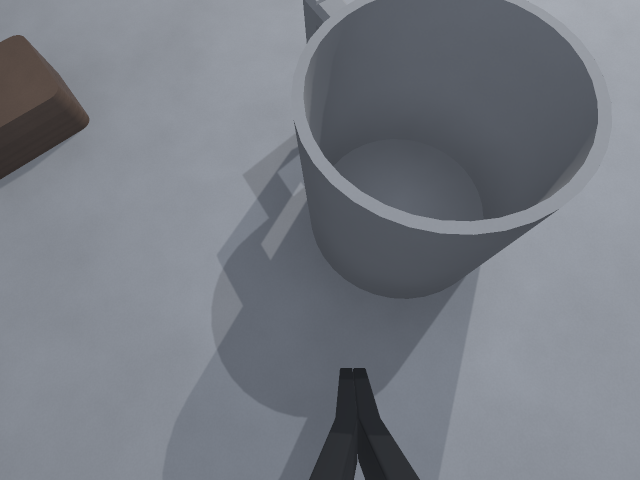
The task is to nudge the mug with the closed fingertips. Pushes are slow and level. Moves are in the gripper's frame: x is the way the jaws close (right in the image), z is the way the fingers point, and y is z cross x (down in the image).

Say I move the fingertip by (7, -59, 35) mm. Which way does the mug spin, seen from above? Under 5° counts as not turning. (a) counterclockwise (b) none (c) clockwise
c
